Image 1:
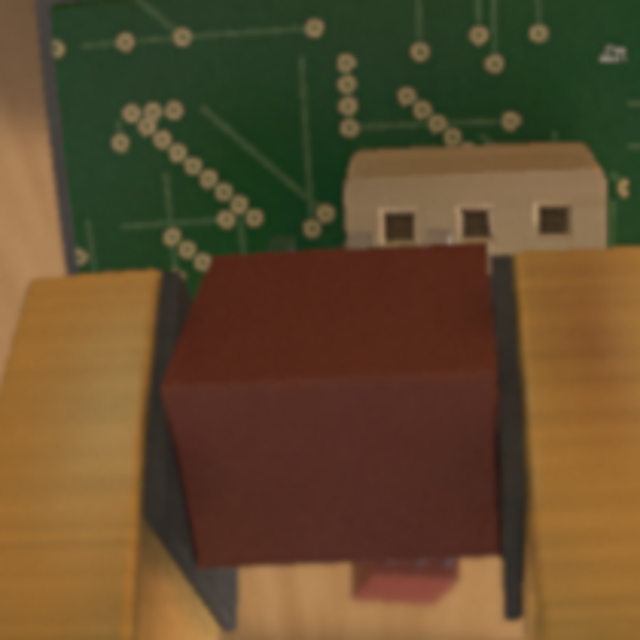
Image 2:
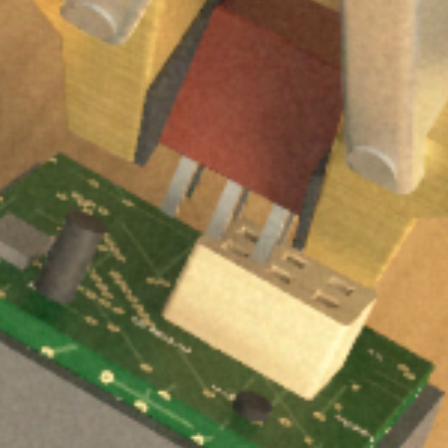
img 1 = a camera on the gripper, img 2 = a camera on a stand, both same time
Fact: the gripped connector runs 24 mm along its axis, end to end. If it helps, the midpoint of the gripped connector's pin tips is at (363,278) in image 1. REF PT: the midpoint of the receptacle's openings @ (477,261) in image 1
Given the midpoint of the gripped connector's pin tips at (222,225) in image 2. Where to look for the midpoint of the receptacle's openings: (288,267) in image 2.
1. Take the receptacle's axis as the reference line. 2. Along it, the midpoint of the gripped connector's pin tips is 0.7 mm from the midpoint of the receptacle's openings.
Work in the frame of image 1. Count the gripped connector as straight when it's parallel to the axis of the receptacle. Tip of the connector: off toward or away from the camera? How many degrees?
Toward, 7°
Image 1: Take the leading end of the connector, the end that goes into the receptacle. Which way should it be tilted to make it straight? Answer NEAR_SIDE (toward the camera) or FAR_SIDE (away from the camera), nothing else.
FAR_SIDE
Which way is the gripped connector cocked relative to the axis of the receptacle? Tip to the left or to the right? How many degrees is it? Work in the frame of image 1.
right, 1°
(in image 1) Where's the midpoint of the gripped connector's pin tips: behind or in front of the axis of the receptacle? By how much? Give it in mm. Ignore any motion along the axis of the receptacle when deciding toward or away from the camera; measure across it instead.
behind, 1 mm
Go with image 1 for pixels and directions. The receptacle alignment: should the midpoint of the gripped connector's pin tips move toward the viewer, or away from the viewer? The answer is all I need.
toward
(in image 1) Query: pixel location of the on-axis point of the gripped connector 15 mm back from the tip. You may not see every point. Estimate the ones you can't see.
(348,390)
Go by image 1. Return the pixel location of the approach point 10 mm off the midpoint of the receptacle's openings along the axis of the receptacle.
(485,310)
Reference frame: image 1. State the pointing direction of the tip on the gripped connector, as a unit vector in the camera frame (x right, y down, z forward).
[-0.06, -0.52, 0.85]
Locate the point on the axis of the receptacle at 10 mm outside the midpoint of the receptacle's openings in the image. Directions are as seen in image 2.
(331,182)
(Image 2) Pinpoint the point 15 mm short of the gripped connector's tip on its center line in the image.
(277,100)
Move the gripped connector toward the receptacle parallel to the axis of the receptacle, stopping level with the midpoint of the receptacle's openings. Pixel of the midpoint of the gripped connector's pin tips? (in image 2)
(220,231)
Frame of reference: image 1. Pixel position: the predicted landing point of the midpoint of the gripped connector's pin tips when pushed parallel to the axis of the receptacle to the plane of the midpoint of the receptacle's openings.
(363,275)
